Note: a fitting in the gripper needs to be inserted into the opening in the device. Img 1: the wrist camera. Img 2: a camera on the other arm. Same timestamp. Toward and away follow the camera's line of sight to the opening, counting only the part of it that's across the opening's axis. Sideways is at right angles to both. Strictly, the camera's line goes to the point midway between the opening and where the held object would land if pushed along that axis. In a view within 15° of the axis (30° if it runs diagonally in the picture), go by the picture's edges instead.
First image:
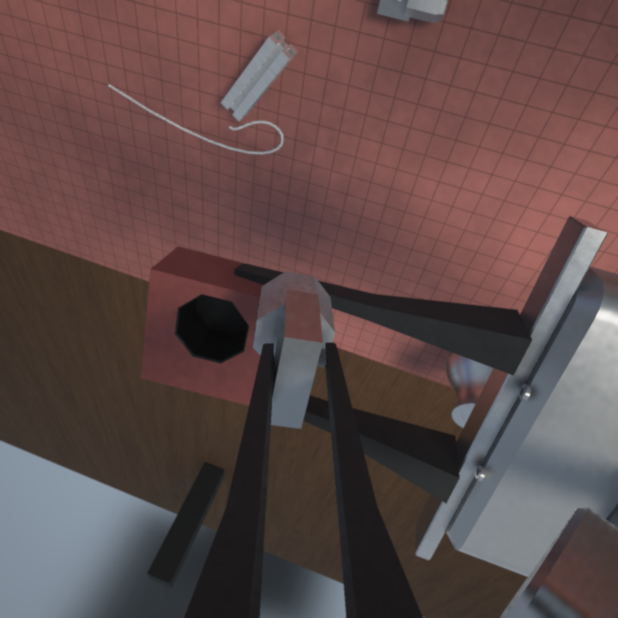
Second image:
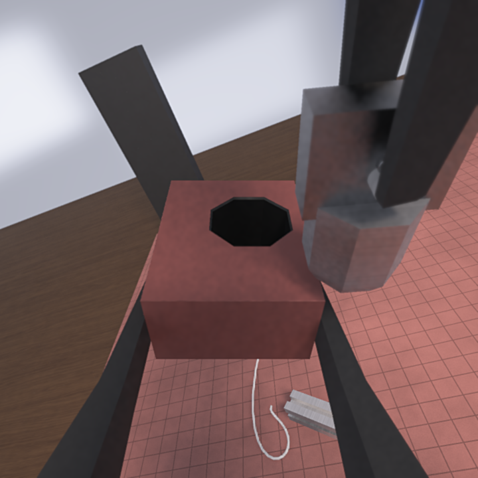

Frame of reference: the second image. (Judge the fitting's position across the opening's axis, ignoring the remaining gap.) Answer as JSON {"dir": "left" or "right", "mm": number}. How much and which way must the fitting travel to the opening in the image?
{"dir": "left", "mm": 26.4}

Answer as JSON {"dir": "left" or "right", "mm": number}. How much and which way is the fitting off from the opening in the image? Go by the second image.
{"dir": "right", "mm": 26.4}

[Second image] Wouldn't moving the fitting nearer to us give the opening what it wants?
No

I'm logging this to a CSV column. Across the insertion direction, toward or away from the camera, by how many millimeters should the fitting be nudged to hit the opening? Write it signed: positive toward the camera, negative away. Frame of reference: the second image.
-18.8

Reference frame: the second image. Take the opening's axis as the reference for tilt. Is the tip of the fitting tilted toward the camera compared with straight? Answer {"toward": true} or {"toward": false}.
{"toward": false}

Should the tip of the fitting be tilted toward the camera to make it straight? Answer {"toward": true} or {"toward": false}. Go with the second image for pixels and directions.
{"toward": true}
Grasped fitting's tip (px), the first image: (293, 296)
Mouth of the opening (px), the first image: (211, 330)
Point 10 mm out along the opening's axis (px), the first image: (202, 344)
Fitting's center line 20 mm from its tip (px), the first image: (293, 332)
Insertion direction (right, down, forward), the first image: [0.11, -0.42, 0.90]
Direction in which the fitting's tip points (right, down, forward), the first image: [-0.01, -0.51, 0.86]
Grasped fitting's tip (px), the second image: (346, 264)
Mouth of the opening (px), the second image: (250, 219)
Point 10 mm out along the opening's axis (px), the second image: (251, 191)
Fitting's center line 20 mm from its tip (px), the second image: (363, 201)
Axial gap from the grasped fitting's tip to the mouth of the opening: 5.1 mm
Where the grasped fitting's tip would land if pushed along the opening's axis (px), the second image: (341, 278)
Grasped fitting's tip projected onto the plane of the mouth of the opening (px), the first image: (295, 290)

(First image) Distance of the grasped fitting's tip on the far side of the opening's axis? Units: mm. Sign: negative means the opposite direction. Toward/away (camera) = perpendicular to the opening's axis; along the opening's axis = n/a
-26.4

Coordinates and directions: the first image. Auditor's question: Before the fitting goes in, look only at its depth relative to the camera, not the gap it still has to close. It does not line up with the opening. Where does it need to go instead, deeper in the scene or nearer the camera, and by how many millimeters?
Deeper in the scene, 26.4 mm

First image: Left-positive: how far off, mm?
-18.7 mm
